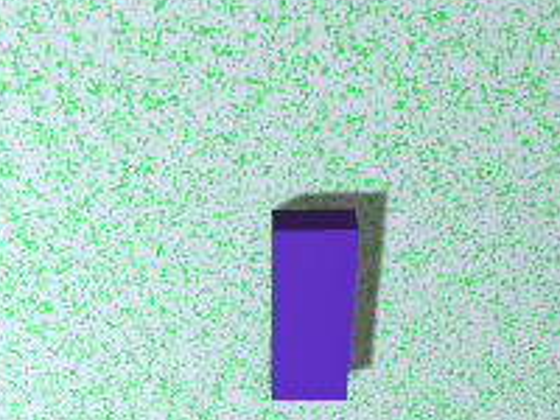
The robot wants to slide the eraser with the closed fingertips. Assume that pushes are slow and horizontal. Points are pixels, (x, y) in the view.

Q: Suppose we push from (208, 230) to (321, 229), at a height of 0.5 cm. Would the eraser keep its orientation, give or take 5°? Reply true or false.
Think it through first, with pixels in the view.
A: In the view, it goes mostly right.
The center of mass is at (311, 309).
The push's line passes above the center of mass.
Pushing right, above the center of mass, turns it clockwise.
Answer: false
